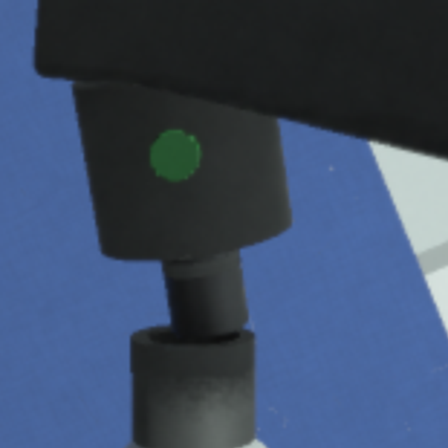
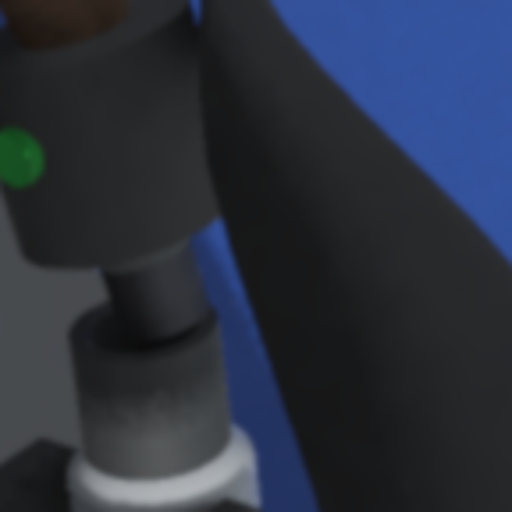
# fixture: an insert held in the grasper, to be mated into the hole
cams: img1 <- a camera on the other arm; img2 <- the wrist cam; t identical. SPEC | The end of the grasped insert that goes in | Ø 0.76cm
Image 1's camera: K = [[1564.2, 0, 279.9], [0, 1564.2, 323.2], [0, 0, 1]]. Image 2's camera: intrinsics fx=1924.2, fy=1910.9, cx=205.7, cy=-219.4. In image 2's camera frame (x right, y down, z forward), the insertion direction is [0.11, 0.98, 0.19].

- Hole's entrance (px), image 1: x=192, y=335
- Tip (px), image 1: x=211, y=326
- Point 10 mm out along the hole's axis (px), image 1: x=191, y=232
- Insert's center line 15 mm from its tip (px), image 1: x=187, y=175
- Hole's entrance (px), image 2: x=143, y=325
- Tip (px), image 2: x=164, y=317
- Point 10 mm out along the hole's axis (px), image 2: x=128, y=209
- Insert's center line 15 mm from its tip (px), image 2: x=111, y=146
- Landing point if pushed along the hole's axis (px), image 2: x=165, y=325
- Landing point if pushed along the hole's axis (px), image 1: x=211, y=333

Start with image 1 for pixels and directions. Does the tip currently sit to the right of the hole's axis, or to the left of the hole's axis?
Right
